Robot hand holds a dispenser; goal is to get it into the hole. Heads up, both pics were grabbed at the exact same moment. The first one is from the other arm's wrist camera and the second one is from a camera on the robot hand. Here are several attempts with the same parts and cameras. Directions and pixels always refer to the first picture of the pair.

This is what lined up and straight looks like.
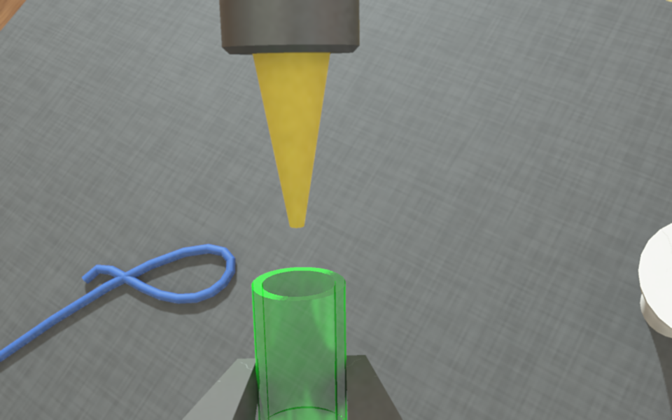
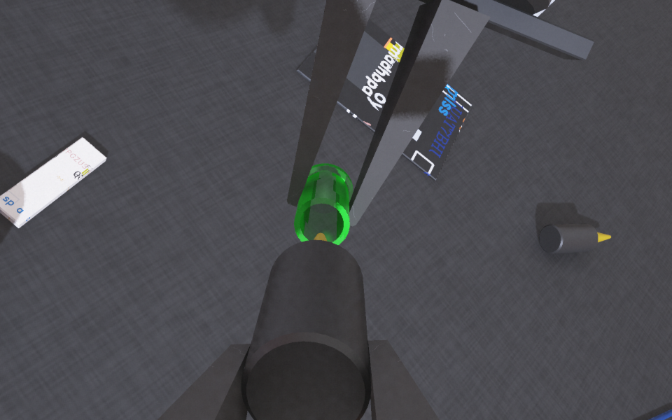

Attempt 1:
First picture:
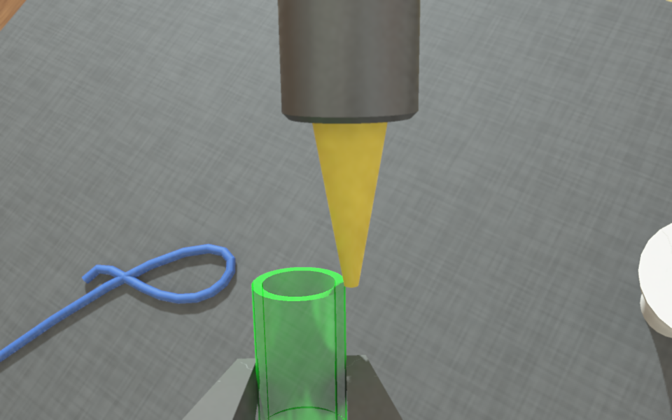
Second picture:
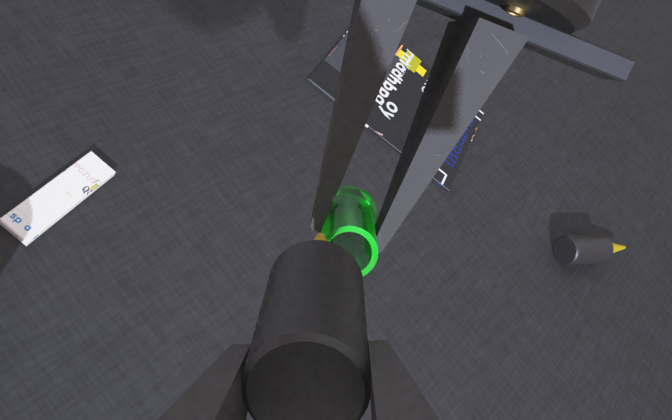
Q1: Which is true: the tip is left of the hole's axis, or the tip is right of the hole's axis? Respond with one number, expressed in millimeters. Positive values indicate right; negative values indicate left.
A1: +8.6
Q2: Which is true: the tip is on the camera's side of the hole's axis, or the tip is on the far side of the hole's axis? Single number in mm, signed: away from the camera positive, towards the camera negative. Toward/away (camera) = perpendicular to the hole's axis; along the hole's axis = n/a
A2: -1.9
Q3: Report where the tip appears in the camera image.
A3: [351, 284]
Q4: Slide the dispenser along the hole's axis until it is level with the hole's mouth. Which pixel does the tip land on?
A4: [351, 285]
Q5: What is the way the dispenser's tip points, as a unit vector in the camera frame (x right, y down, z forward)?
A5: [0.01, 0.97, 0.24]

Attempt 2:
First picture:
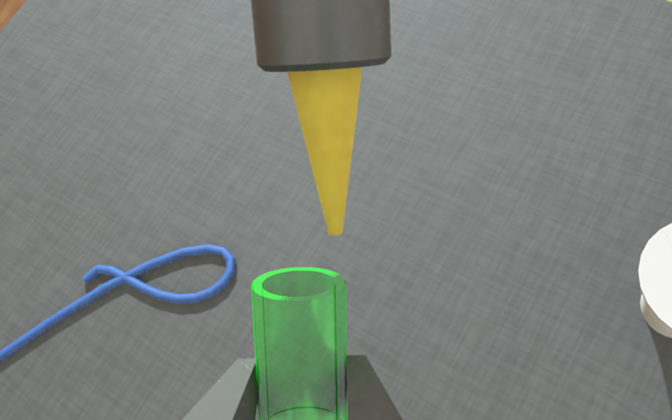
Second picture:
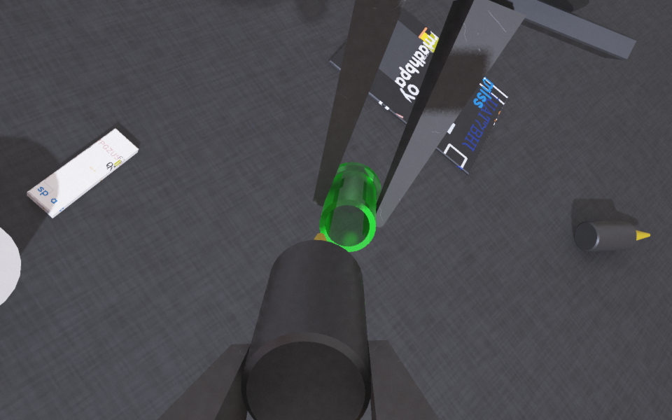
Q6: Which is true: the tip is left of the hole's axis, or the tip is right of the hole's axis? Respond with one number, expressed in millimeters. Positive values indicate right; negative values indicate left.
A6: +6.2
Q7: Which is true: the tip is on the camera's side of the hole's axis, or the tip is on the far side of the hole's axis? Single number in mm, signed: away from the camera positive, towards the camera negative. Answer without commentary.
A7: +2.3
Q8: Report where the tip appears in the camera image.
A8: [335, 233]
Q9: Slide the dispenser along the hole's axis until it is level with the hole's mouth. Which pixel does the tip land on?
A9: [336, 277]
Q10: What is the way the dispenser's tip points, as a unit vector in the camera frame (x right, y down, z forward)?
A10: [0.06, 0.96, 0.28]

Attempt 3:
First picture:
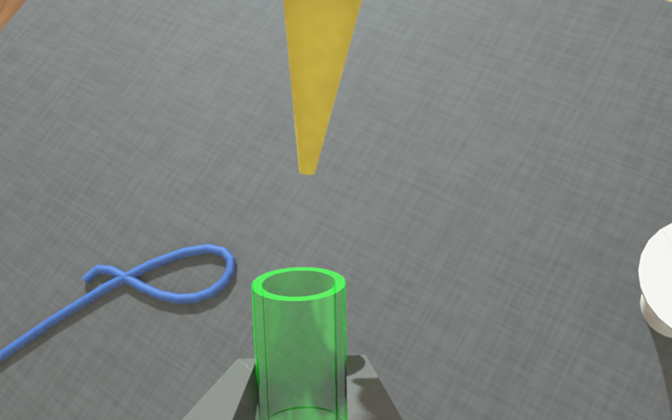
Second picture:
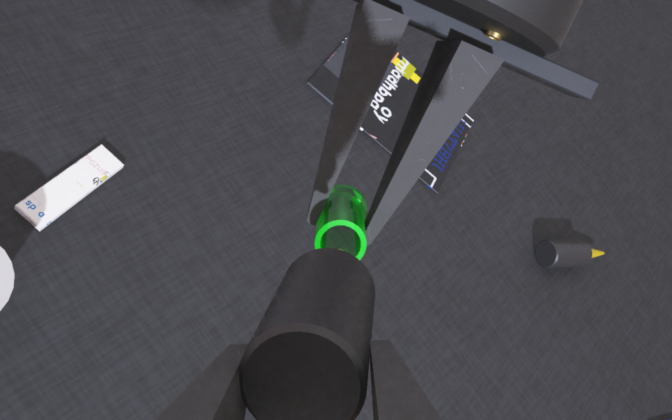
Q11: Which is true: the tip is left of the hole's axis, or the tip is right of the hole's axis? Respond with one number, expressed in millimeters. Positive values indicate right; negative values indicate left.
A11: +1.8
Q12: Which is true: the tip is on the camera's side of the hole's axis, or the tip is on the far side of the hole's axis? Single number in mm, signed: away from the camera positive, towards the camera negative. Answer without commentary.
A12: -5.0
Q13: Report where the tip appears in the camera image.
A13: [307, 172]
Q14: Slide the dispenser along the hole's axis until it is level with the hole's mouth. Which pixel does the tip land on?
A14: [310, 293]
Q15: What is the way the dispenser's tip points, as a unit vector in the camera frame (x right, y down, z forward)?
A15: [-0.10, 0.96, 0.28]
